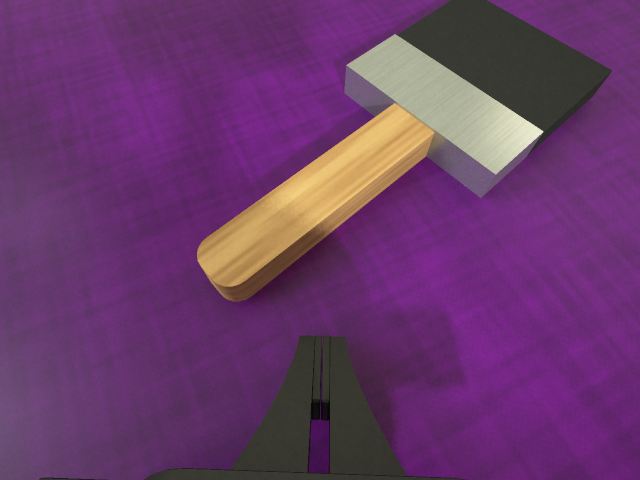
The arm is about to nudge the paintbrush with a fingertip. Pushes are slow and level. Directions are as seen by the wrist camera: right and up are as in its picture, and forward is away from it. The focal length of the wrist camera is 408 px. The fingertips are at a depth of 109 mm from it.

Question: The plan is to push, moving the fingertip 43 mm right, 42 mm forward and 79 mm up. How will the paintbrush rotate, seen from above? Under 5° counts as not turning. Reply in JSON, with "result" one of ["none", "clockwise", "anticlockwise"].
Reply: {"result": "none"}

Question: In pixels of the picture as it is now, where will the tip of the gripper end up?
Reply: [437, 100]

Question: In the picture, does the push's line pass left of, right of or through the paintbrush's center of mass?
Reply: Through it
